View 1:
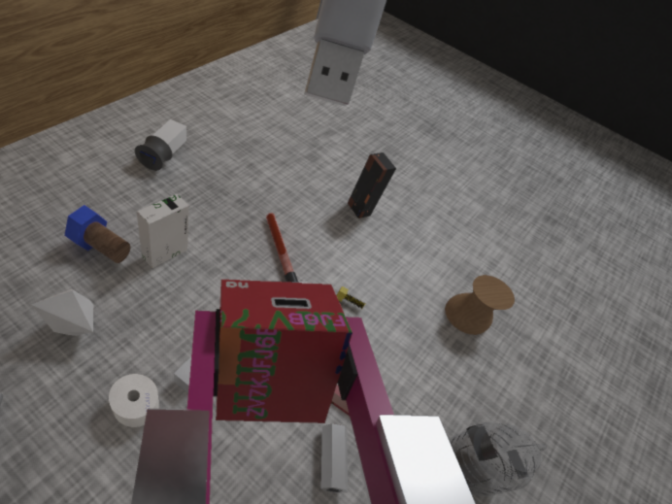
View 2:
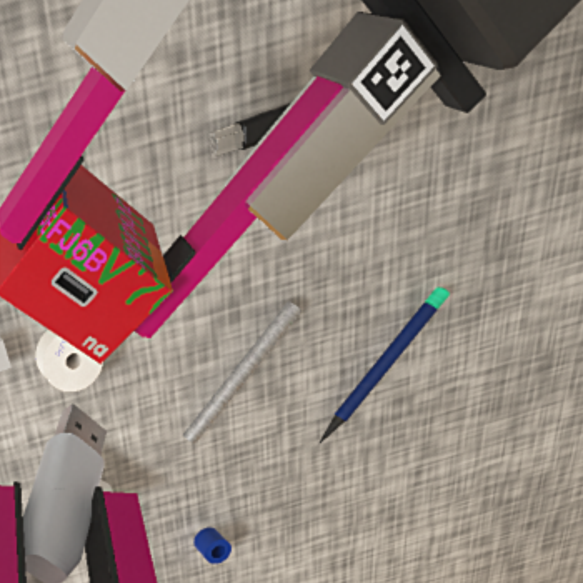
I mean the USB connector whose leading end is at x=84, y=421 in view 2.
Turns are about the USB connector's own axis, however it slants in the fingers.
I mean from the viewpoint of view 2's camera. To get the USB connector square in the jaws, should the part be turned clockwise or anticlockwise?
anticlockwise
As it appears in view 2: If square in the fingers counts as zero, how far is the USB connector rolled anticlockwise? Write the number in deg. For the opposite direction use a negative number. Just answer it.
-31
